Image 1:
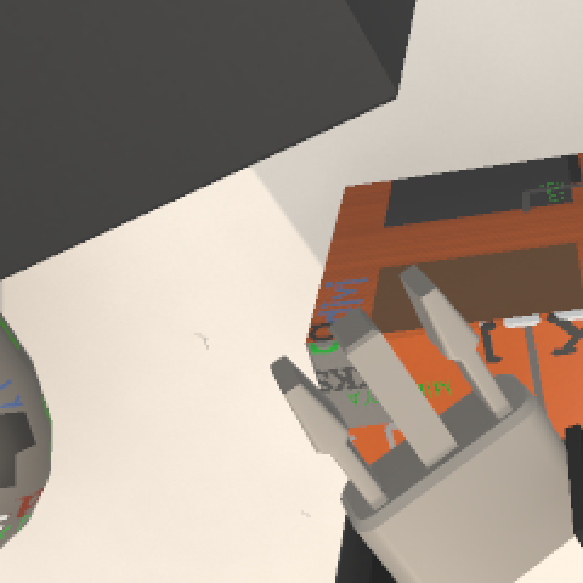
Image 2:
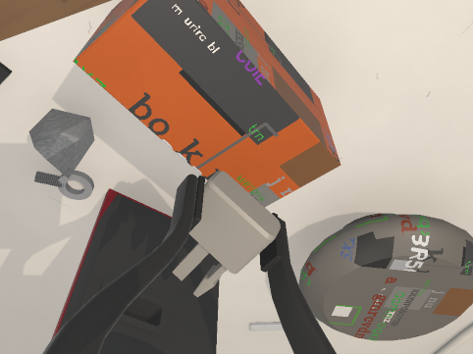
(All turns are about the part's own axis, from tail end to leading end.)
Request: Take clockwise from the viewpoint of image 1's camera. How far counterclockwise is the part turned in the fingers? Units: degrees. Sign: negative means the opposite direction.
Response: 26

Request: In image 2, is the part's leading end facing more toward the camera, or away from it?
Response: away
